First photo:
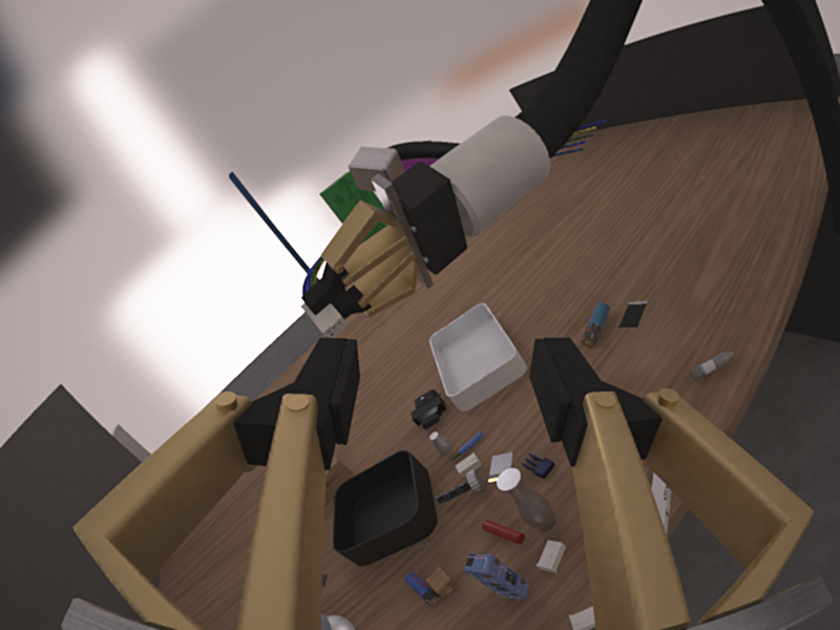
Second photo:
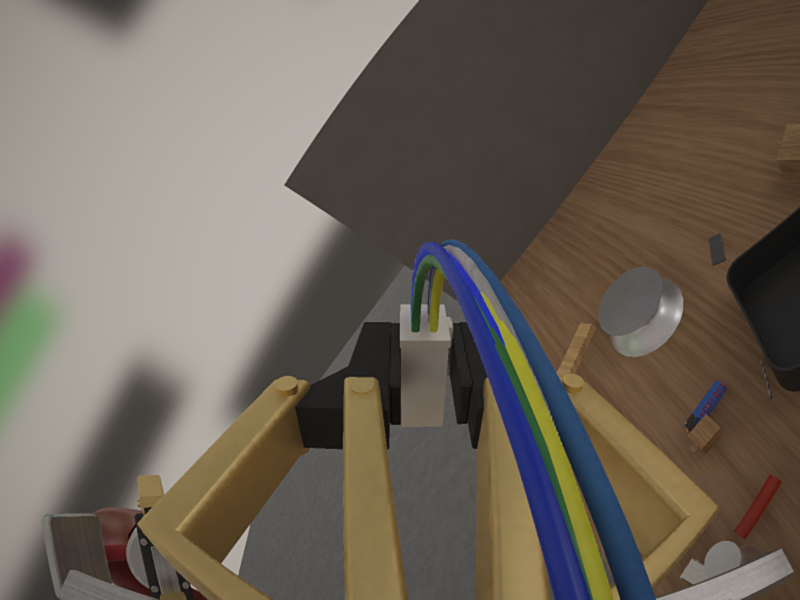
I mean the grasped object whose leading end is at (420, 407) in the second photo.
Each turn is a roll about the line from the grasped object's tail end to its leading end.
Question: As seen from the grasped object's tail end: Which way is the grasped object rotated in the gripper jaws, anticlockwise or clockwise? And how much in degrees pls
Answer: 0 degrees
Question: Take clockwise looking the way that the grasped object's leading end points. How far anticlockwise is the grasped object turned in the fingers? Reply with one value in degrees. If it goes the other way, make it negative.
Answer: 0
